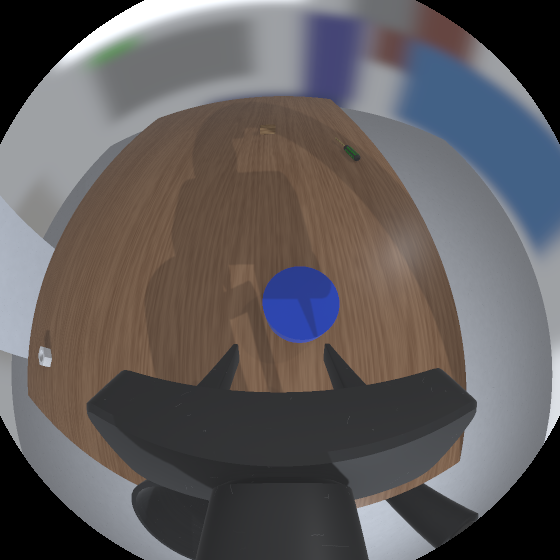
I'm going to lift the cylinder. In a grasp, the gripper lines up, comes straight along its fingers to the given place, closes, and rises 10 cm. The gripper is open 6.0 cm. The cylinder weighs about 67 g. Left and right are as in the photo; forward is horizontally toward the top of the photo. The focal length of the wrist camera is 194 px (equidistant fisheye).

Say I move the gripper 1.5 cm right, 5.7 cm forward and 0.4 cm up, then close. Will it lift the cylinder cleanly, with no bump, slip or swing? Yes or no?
No

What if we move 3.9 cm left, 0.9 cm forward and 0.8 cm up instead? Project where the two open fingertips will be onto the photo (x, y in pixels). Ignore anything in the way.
[185, 334] and [267, 338]

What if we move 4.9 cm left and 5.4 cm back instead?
[175, 412] and [253, 424]
